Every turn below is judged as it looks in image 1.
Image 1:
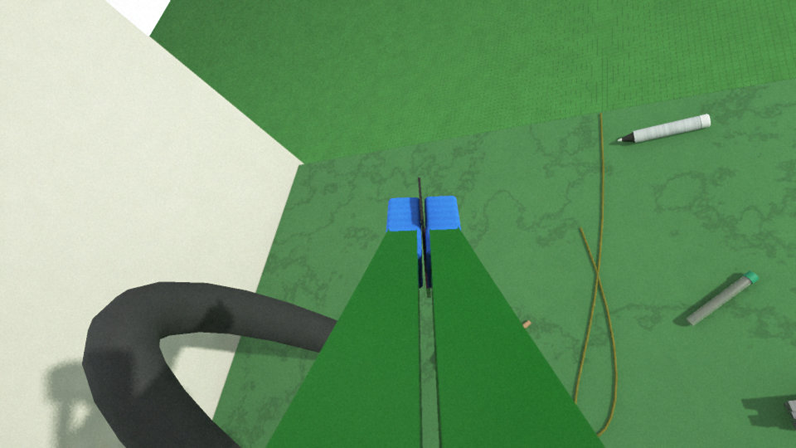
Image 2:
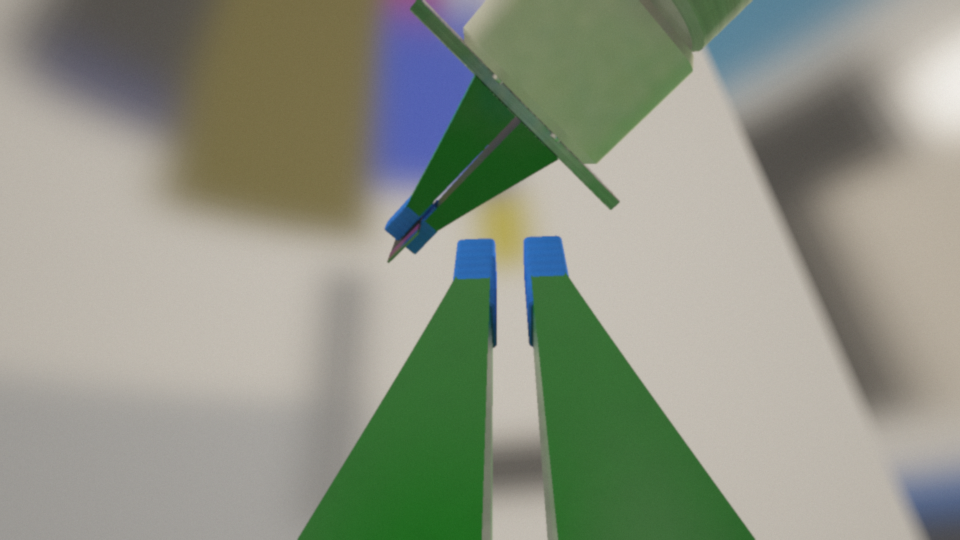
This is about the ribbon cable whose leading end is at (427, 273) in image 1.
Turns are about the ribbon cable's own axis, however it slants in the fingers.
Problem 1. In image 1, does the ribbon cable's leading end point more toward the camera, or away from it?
away
